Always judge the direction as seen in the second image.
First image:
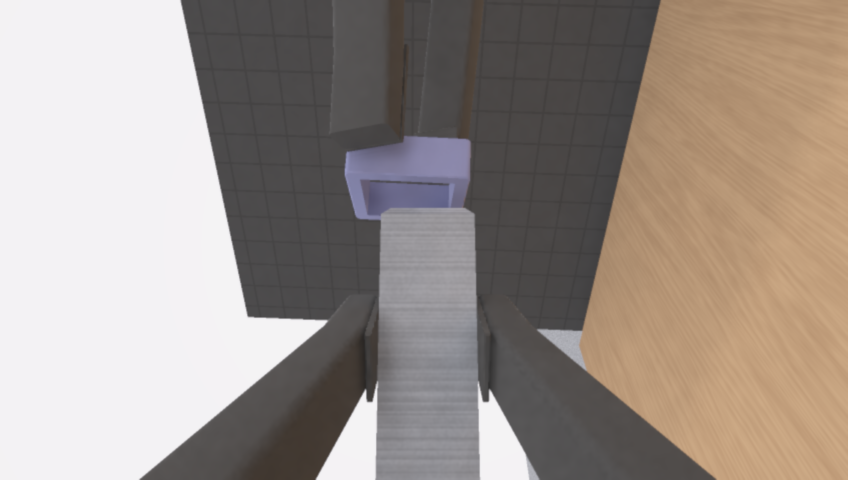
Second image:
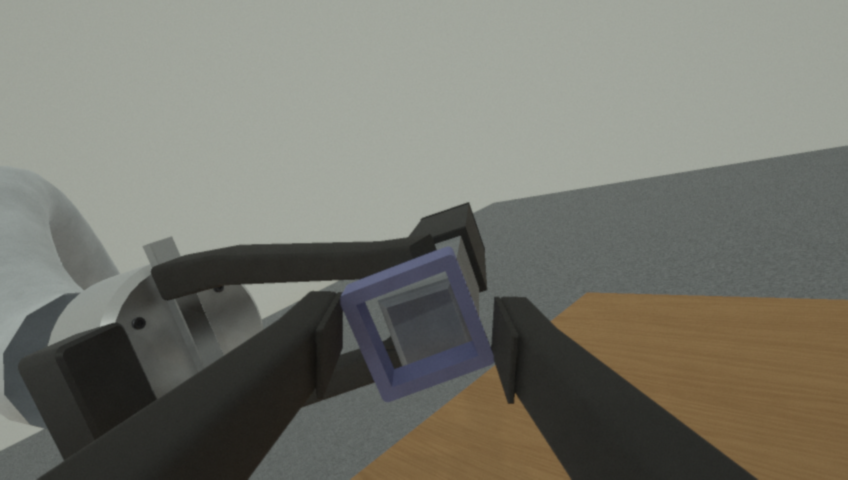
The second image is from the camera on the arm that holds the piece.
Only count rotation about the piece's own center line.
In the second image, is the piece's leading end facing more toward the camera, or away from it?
away
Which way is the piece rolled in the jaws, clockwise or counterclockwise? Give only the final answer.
counterclockwise
